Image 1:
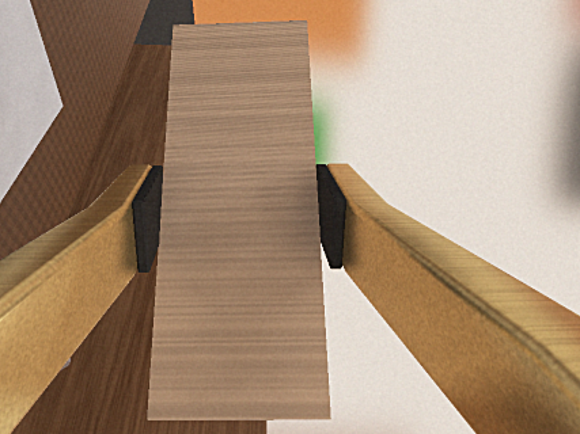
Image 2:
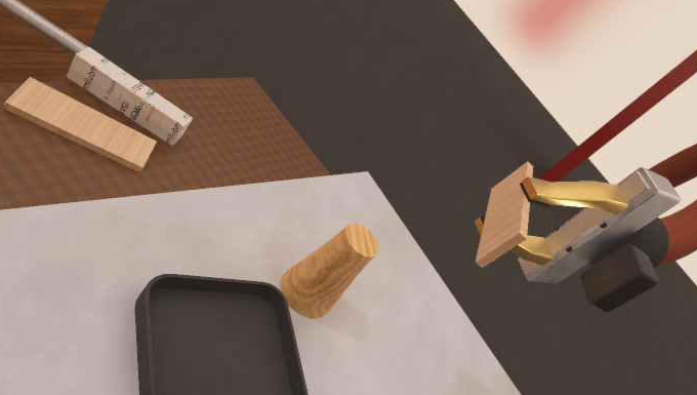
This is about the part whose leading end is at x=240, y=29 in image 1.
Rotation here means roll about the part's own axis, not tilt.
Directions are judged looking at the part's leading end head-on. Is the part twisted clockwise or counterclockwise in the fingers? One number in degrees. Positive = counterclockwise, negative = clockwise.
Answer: -4
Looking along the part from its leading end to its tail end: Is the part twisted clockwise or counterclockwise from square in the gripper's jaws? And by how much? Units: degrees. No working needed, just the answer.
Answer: Clockwise, 4 degrees
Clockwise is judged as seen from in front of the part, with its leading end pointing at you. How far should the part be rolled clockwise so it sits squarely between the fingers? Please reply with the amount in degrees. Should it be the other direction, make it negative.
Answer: -4
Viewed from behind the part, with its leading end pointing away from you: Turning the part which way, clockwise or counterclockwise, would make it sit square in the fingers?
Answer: Clockwise
